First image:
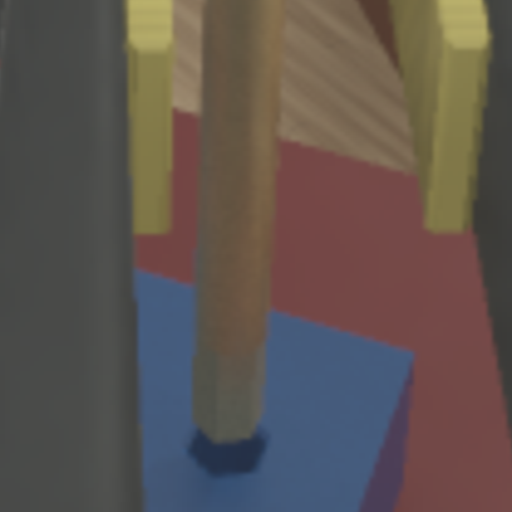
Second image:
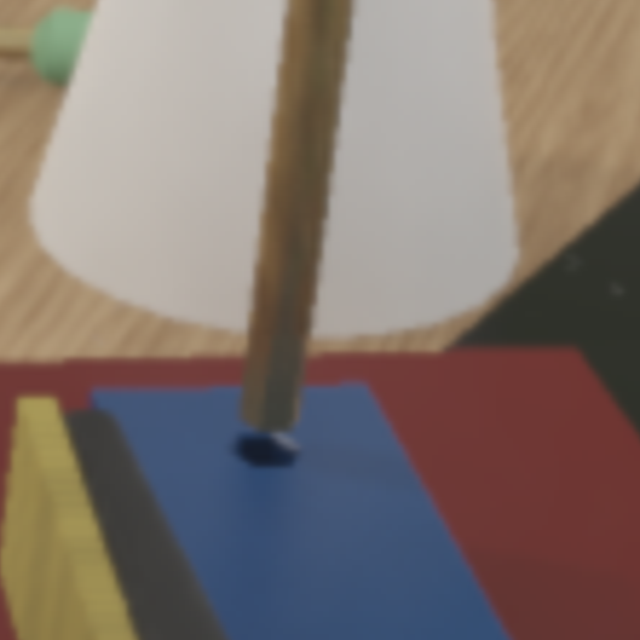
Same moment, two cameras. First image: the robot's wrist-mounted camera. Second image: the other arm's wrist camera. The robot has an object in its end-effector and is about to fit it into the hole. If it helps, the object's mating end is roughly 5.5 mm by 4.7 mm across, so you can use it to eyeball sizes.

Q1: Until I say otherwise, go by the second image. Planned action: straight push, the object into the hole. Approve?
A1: Yes. It's lined up and straight, so slide it straight in.
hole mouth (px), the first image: [226, 442]
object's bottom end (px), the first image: [227, 417]
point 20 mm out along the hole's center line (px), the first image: [234, 257]
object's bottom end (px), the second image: [268, 421]
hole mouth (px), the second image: [264, 448]
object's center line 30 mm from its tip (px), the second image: [306, 114]
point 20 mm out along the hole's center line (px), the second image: [288, 250]
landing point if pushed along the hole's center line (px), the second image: [265, 448]
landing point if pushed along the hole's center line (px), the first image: [226, 443]
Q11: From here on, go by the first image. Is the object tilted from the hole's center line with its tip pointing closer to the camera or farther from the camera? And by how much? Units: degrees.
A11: 0°
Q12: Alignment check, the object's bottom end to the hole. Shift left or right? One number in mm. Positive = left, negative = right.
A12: 0
